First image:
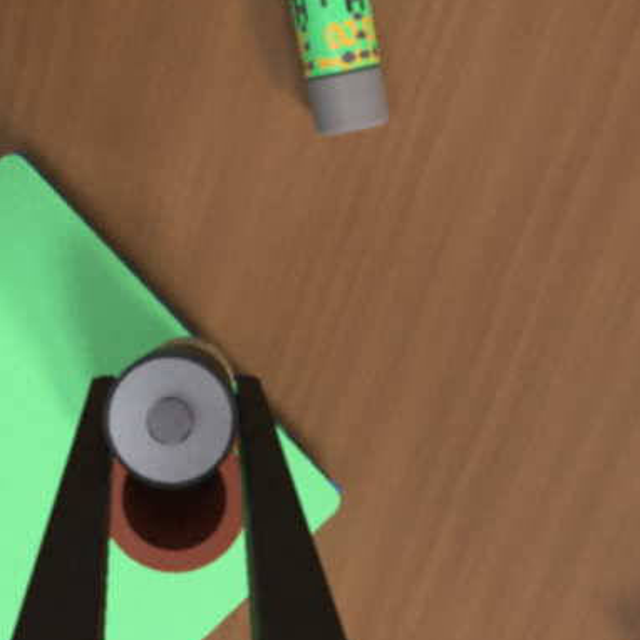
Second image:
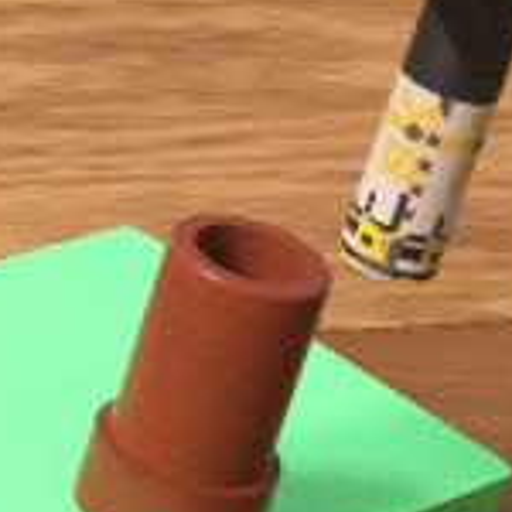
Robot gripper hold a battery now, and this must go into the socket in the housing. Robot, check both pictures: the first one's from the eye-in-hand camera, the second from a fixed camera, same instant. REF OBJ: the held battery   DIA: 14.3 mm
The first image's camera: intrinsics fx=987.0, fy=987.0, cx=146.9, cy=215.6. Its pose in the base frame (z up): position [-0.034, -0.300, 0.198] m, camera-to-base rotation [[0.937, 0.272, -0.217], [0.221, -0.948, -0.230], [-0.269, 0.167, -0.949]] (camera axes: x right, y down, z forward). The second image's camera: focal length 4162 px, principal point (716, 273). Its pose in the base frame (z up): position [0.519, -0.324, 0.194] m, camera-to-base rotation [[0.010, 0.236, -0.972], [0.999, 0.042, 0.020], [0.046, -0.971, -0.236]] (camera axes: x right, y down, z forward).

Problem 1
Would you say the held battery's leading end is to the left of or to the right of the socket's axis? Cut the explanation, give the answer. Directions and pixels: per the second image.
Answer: right

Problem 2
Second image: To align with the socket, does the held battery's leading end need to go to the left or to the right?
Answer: left

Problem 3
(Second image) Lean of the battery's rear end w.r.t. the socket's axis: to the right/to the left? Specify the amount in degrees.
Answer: 0°

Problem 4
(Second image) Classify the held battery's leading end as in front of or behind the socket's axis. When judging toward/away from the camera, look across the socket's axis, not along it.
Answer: behind

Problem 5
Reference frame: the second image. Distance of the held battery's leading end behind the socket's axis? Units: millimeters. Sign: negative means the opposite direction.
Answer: +3.3

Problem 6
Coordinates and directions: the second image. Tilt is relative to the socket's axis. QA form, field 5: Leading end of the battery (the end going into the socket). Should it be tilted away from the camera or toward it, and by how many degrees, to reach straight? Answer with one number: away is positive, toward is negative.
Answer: 3°

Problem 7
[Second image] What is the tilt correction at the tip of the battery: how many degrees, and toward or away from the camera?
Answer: 3° away from the camera
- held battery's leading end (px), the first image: (187, 382)
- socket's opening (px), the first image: (174, 497)
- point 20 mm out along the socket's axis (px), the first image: (174, 528)
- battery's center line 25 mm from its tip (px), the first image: (180, 397)
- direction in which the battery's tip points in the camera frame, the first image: [0.08, 0.09, 0.99]
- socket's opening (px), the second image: (252, 253)
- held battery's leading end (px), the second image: (386, 263)
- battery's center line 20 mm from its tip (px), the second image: (430, 137)
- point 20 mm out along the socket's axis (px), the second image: (293, 129)
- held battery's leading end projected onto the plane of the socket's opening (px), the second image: (378, 286)
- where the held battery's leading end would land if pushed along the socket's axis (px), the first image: (186, 379)
